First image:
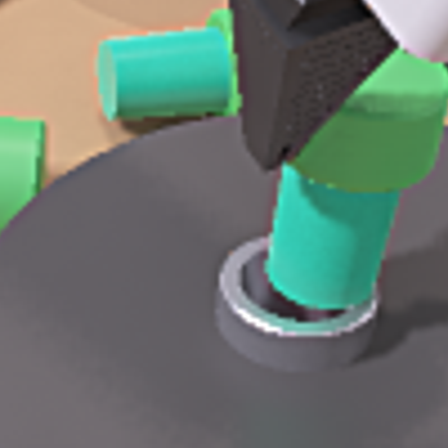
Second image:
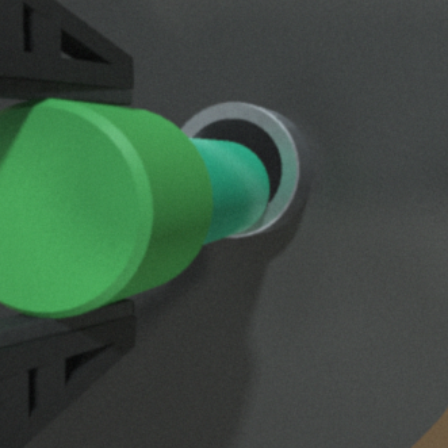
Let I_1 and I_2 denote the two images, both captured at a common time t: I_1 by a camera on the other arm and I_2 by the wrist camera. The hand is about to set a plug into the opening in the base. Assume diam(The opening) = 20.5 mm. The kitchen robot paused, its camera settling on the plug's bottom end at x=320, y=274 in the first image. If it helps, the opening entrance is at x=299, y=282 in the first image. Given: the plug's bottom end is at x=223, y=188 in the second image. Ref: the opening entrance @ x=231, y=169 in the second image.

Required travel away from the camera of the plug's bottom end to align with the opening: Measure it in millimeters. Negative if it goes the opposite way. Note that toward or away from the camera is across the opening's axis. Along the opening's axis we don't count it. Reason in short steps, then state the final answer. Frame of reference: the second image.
The second image: tip at x=223, y=188, opening at x=231, y=169
The first image: tip at x=320, y=274, opening at x=299, y=282
Let g be the gap along the axis, d the offset away from the second image's camera, and s the offset downward in the second image
s ≈ 3.7 mm
In the second image it looks 1.2 mm out along the axis: 0.45 g + 0.89 d - 0.03 s = 1.2
In the first image it looks 1.9 mm out along the axis: 0.78 g - 0.42 d + 0.47 s = 1.9
Solving: g = 0.8 mm, d = 1.1 mm
So: -1.1
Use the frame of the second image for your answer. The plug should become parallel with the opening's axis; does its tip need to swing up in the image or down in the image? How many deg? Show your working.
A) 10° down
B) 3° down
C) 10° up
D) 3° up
Tip at x=223, y=188
30 mm back along its center line: x=112, y=201
If it were straight, that would be at x=118, y=189
The difference has a component of 11.7 px down in the image
At about 6.95 px/mm, that's 11.7 / 6.95 = 1.7 mm
Its tail end leans asin(1.7 / 30) = 3° that way, so its tip points up in the image
So: B
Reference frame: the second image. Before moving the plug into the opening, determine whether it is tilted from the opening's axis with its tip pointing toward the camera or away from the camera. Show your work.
If it were straight, the plug would be seen about 27° from end-on
It's seen about 29° from end-on
Its tail end leans 29 - 27 = 2° away from the camera, so its tip points toward the camera
So: toward
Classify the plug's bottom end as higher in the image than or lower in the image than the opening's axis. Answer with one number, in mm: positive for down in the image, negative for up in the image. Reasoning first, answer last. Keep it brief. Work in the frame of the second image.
Tip at x=223, y=188, opening at x=231, y=169
Gap along the axis ≈ 0.7 mm
Pushed straight in, it lands at x=225, y=188
Its miss has a component of 18.8 px down in the image
Scale that way ≈ 5.05 px/mm
Offset = 18.8 / 5.05 = 3.7 mm
So: +3.7
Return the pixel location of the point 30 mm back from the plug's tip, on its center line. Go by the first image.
x=353, y=129
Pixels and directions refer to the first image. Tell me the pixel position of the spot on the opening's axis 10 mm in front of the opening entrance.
x=306, y=236
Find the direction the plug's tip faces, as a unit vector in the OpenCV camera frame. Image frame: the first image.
[-0.10, 0.80, 0.59]
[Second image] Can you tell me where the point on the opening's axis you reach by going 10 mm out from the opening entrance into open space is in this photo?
x=204, y=168
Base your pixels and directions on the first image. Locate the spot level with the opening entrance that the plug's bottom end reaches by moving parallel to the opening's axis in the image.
x=319, y=277
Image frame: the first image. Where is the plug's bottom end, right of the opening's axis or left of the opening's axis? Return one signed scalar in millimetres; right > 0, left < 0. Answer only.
+3.2
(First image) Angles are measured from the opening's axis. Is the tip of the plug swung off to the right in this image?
No.
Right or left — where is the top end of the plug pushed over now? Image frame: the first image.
It is pushed over to the right.
